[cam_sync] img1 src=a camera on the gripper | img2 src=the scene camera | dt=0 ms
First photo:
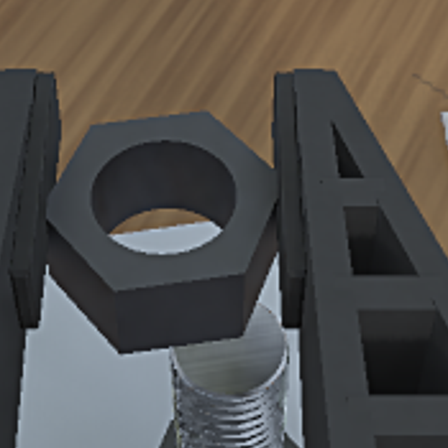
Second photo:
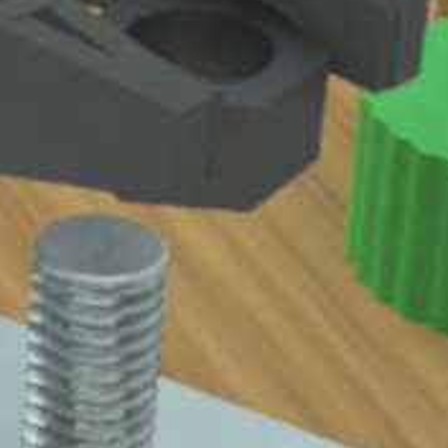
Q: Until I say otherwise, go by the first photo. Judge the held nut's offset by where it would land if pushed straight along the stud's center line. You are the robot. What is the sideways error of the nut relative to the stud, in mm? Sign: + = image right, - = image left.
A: -5 mm
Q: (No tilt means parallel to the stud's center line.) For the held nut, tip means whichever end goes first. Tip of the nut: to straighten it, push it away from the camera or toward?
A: Away
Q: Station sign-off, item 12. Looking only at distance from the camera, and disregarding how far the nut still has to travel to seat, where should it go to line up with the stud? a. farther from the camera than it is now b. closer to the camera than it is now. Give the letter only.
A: b
